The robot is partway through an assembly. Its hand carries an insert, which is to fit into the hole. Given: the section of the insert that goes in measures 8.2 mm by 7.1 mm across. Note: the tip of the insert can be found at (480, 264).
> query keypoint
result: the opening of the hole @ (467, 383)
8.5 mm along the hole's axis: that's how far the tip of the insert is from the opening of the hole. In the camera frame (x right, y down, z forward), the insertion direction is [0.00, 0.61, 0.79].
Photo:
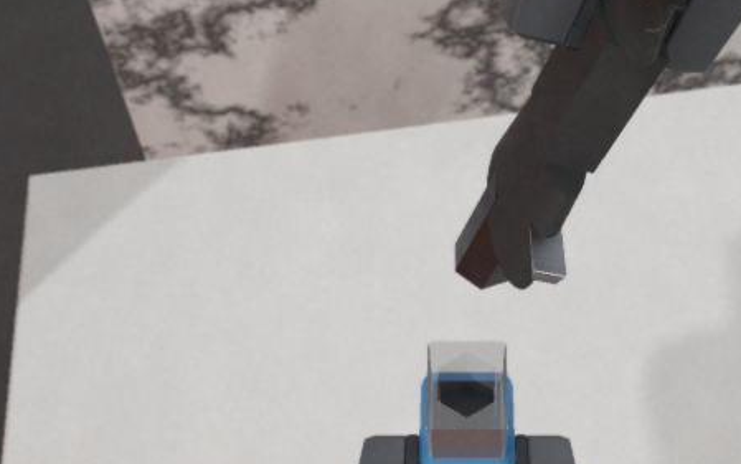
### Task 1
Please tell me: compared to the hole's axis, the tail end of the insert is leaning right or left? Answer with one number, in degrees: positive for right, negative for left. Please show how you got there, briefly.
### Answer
Tip at (480, 264)
30 mm back along its center line: (578, 102)
If it were straight, that would be at (484, 122)
The difference has a component of 96.3 px right
At about 9.79 px/mm, that's 96.3 / 9.79 = 9.8 mm
Its tail end leans asin(9.8 / 30) = 19° that way, so its tip points left
Final answer: +19
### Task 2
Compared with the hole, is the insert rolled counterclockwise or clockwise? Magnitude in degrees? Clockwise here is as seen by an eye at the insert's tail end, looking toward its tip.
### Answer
Clockwise, 1 degree
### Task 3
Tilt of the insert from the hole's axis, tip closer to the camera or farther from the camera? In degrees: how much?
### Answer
Closer, 9 degrees
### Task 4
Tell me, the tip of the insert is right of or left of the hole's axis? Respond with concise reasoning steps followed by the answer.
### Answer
Tip at (480, 264), hole at (467, 383)
Gap along the axis ≈ 8.5 mm
Pushed straight in, it lands at (479, 293)
Its miss has a component of 11.3 px right
Scale that way ≈ 7.67 px/mm
Offset = 11.3 / 7.67 = 1.5 mm
Final answer: Right
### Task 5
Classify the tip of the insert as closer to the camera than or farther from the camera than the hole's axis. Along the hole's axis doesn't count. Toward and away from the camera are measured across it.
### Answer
Farther
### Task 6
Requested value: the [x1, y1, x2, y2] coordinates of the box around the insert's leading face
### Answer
[455, 240, 505, 289]
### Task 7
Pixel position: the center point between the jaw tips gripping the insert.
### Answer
(600, 46)
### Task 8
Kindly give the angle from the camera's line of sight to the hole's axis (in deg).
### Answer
20 degrees
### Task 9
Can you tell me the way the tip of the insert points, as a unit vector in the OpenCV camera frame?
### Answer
[-0.33, 0.68, 0.65]
